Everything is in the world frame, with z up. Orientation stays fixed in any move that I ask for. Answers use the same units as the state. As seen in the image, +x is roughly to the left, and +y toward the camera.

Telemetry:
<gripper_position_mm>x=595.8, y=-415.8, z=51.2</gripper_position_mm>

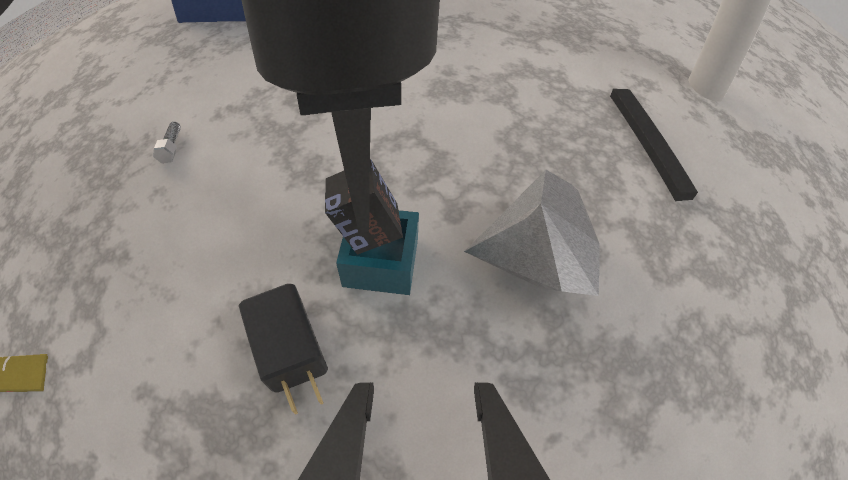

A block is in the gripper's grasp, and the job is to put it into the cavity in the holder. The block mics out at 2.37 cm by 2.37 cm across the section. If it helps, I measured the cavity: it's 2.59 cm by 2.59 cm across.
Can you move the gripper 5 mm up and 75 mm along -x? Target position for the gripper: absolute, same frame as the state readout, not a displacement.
x=520.8, y=-415.8, z=56.2
